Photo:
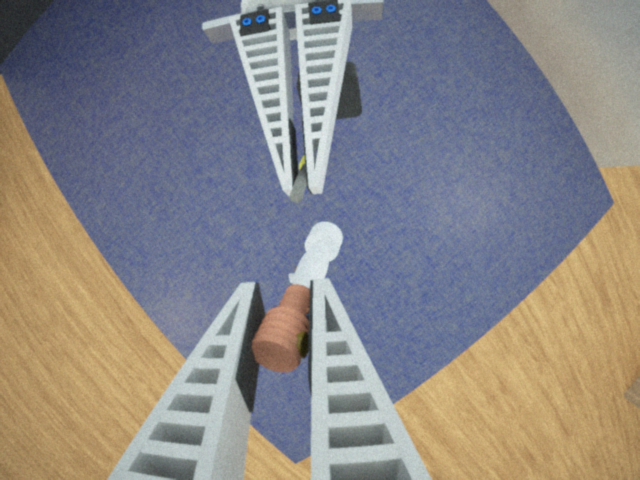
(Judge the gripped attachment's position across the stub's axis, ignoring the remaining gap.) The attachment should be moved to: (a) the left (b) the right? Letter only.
a
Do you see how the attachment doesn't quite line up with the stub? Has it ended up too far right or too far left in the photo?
It's ended up too far right.
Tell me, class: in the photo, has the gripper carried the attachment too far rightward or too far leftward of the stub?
It has carried it too far rightward.
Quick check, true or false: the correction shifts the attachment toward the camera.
True
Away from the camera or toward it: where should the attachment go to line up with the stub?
Toward it
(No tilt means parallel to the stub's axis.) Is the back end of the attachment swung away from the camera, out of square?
Yes
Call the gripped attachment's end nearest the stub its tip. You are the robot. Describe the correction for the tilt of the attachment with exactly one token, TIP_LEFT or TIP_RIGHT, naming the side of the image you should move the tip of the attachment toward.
TIP_LEFT
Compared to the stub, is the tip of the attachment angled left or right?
Right.
